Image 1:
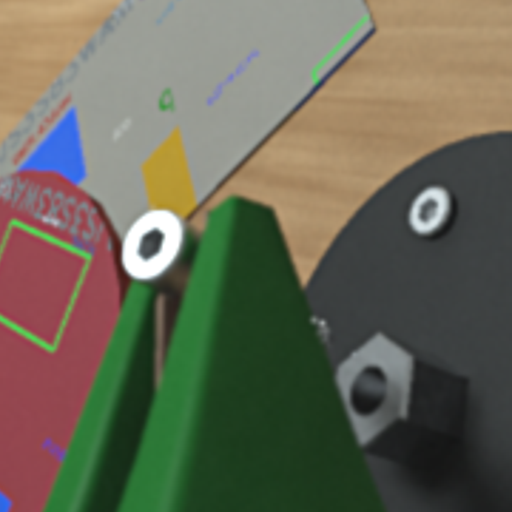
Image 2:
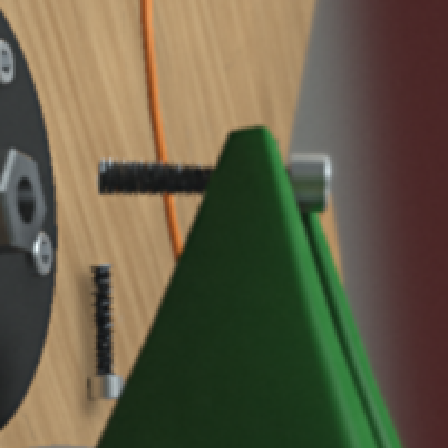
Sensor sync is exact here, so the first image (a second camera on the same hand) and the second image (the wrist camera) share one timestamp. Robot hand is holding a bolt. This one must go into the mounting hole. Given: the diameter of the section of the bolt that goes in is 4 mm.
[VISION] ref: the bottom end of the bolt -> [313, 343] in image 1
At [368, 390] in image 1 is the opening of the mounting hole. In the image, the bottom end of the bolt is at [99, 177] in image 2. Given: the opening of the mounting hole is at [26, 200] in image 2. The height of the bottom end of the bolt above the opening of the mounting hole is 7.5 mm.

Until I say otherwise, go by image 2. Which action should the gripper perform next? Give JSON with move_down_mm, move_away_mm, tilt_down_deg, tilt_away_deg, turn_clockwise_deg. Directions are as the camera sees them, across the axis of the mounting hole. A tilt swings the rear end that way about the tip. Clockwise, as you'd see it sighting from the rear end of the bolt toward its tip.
{"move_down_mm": 1.7, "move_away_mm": -1.8, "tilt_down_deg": -7, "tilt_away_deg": -12, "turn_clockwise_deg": 0}
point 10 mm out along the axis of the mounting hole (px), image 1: [288, 362]
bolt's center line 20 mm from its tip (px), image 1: [178, 261]
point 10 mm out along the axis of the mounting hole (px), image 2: [119, 192]
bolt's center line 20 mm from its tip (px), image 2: [292, 182]
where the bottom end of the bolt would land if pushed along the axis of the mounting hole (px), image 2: [31, 183]
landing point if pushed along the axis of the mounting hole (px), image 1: [372, 364]
